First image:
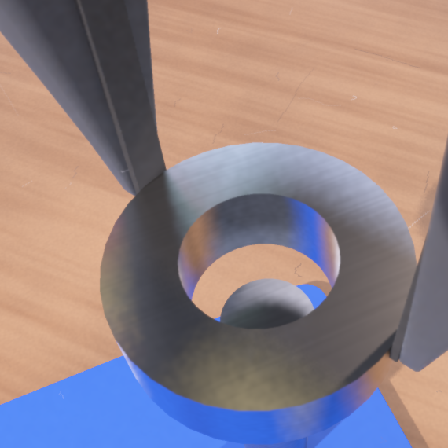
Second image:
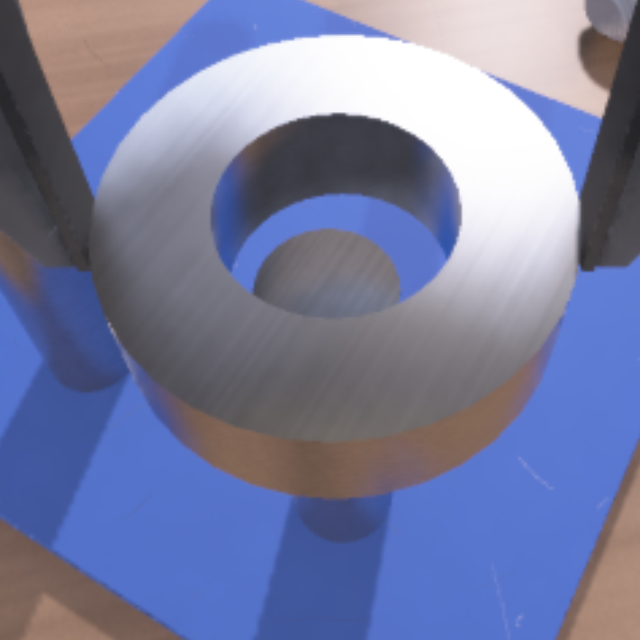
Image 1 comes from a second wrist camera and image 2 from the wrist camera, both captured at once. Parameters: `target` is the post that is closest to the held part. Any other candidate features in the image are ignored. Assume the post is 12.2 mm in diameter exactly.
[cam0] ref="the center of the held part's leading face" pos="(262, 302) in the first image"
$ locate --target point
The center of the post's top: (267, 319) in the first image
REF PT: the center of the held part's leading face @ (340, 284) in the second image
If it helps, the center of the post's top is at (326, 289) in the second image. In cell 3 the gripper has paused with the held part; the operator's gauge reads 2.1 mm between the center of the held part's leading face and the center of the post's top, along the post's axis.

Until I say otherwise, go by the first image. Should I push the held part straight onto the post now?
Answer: Yes. It's lined up and straight, so push it straight on.
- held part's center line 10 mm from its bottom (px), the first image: (259, 259)
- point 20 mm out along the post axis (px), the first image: (261, 226)
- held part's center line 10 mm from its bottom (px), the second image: (336, 212)
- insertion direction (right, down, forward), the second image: [0.00, 0.60, 0.80]
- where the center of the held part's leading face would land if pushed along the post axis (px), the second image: (341, 296)
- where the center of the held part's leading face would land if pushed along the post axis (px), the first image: (263, 310)
